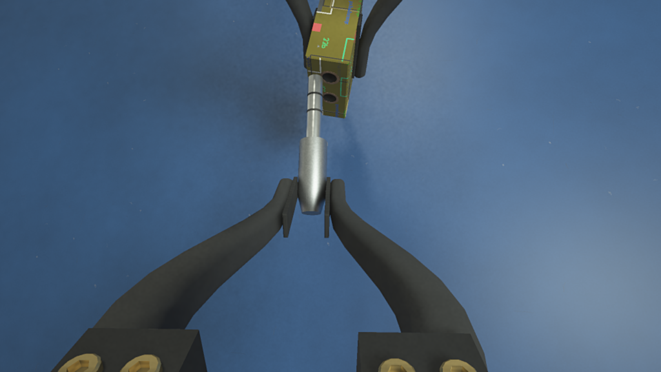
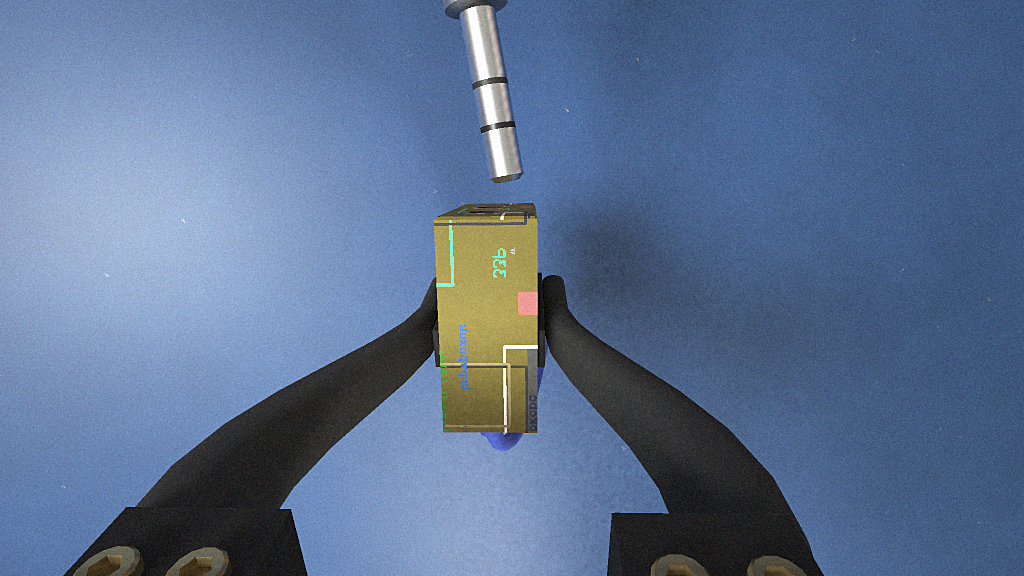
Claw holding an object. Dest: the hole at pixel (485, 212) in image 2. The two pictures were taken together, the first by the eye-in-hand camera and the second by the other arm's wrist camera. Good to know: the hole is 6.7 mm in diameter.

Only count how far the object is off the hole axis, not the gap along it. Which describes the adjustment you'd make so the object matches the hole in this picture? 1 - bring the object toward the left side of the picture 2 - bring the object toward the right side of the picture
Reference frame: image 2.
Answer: 1
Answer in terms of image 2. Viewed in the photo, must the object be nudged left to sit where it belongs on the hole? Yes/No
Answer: Yes
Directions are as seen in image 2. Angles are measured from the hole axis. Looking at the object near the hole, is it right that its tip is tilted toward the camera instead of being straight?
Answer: Yes
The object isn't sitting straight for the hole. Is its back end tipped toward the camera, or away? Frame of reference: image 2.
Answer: Away
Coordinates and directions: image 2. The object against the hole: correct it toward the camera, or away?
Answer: away
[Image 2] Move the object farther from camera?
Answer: Yes
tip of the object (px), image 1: [315, 77]
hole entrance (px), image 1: [329, 77]
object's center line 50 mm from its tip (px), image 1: [312, 191]
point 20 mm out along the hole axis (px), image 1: [320, 116]
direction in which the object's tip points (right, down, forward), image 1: [0.01, -0.96, 0.29]
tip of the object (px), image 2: [507, 181]
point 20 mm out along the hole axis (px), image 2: [483, 106]
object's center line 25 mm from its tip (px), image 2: [481, 37]
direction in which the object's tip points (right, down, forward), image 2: [0.18, 0.97, 0.17]
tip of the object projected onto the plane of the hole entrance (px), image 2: [508, 214]
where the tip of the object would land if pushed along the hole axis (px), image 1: [318, 65]
